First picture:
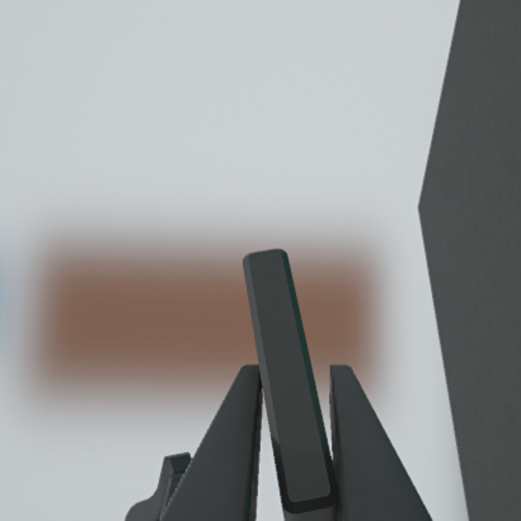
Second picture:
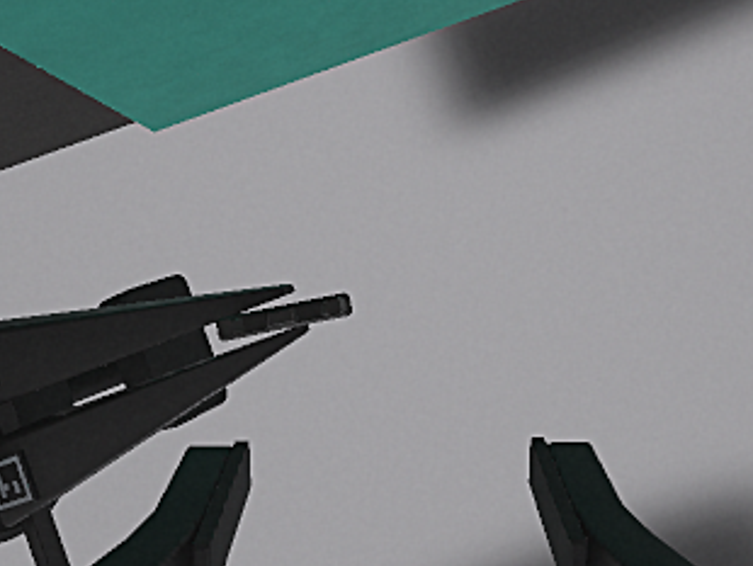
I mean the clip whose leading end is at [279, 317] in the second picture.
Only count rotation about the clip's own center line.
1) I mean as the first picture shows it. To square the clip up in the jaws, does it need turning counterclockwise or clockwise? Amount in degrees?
clockwise, 10.2°
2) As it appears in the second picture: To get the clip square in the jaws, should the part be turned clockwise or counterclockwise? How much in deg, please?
counterclockwise, 10.2°
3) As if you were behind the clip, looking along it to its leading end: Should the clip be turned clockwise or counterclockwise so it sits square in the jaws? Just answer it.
clockwise
